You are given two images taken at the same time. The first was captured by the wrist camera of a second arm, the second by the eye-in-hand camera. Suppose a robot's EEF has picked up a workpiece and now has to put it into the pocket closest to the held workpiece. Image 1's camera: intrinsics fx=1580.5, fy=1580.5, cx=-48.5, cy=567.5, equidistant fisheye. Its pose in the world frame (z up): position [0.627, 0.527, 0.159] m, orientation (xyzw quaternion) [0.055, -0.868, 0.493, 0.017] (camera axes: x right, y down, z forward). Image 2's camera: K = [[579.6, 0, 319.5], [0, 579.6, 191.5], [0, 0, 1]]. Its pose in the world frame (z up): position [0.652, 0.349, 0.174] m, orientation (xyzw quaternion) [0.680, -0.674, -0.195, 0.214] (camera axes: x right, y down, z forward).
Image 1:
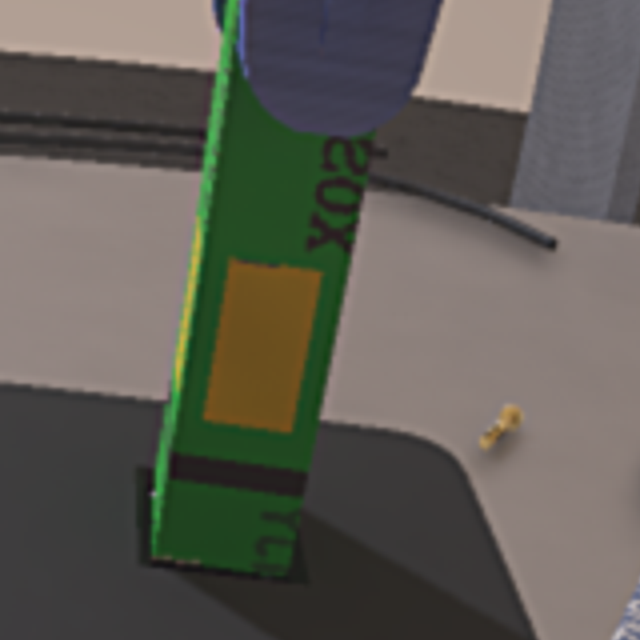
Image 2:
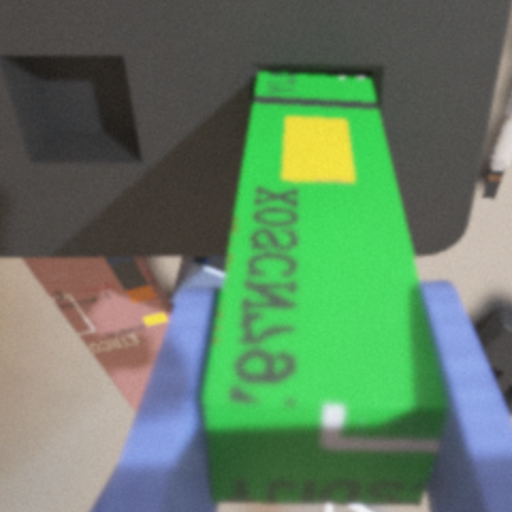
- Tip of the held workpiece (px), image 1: (218, 523)
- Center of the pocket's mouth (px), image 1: (218, 522)
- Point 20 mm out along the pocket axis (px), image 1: (244, 382)
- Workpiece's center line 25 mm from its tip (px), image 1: (250, 346)
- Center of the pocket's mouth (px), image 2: (315, 113)
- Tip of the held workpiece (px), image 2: (312, 113)
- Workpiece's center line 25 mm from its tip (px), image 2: (314, 176)
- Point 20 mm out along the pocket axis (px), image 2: (317, 161)
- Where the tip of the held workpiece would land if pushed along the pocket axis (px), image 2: (312, 113)
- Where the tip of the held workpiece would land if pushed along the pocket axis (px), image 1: (218, 524)

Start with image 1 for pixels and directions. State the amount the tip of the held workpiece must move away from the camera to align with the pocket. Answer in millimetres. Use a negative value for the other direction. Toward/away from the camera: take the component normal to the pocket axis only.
1

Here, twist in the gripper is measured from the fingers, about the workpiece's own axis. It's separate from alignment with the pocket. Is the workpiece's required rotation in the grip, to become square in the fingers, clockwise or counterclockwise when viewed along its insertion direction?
Counterclockwise

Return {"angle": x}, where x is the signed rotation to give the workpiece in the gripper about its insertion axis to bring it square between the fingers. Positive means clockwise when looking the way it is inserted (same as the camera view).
{"angle": -5}

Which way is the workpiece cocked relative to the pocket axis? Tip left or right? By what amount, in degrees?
0 deg

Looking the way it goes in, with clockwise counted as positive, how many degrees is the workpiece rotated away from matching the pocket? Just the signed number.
+3

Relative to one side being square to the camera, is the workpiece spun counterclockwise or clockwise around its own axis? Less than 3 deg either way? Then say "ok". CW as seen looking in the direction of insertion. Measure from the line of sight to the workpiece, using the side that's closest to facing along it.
Counterclockwise

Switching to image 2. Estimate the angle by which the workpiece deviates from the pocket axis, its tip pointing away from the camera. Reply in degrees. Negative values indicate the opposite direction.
0
